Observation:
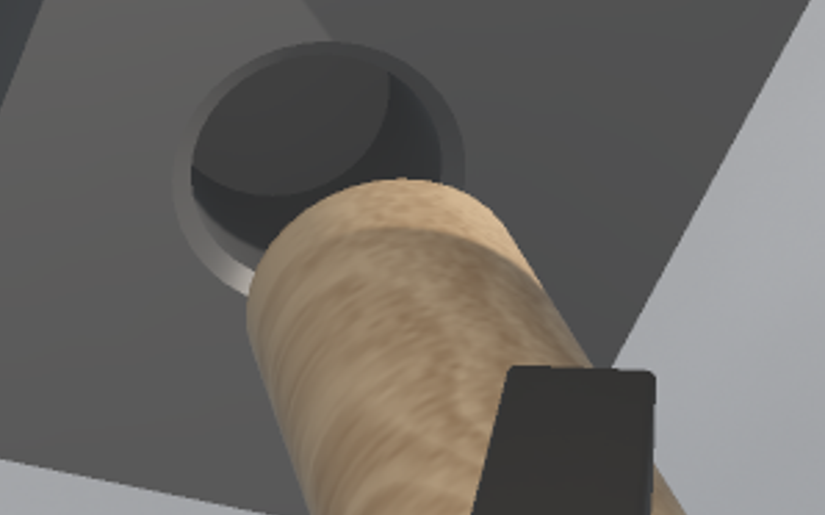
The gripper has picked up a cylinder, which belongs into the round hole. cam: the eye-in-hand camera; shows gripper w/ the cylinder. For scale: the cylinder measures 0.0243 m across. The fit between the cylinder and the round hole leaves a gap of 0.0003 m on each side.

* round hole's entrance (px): (324, 180)
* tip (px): (388, 303)
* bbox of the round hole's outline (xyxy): [194, 61, 446, 291]
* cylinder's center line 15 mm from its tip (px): (434, 398)
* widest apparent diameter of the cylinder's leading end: 281 px
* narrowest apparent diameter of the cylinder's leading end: 230 px
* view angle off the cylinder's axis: 34°
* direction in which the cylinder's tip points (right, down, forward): [-0.41, -0.54, 0.74]
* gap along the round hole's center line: 27 mm
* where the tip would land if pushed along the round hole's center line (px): (324, 181)

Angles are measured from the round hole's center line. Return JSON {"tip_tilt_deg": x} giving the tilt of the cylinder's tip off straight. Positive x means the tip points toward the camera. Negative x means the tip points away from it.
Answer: {"tip_tilt_deg": 3}

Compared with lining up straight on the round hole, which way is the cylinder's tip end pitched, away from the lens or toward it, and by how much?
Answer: Toward the lens, 3°
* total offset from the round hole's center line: 0 mm
